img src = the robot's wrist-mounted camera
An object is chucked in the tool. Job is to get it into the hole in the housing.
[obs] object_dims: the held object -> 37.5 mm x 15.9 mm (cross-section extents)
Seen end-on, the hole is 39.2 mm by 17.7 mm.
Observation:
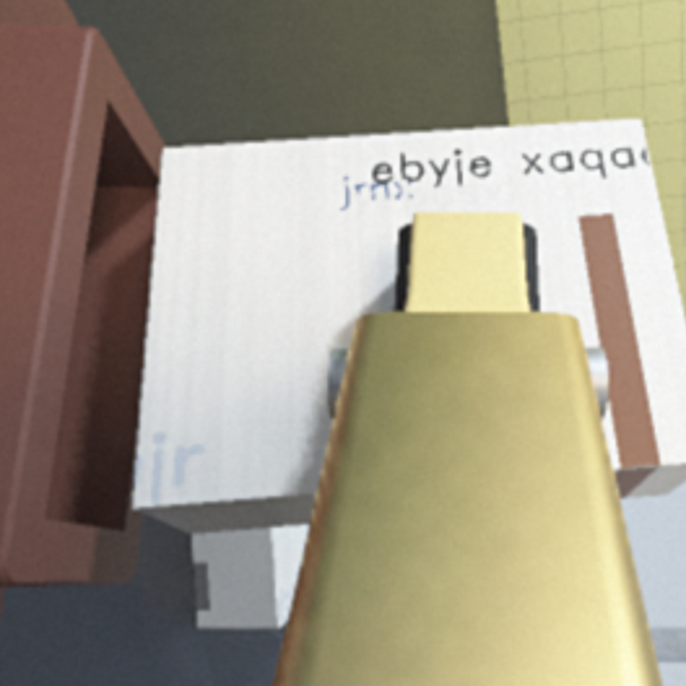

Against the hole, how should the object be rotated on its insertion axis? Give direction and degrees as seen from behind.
Anticlockwise 5°

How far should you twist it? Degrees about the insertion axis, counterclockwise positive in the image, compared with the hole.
+5

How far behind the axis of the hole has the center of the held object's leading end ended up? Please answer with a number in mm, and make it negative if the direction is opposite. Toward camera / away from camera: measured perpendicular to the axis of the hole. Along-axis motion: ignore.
4.6

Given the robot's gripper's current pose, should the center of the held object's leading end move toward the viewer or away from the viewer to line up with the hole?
Toward

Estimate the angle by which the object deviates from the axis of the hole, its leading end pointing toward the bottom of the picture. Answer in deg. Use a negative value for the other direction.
4

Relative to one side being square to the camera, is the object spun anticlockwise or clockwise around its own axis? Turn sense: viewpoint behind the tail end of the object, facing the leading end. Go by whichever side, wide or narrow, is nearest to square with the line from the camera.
Clockwise

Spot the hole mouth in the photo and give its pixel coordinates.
[116, 321]

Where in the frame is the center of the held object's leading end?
[175, 341]

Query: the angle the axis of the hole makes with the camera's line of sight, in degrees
69°

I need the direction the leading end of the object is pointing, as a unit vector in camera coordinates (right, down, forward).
[-1.00, 0.07, -0.04]

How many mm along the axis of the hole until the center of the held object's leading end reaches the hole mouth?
4.3 mm

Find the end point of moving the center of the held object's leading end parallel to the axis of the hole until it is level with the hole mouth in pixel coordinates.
[133, 341]
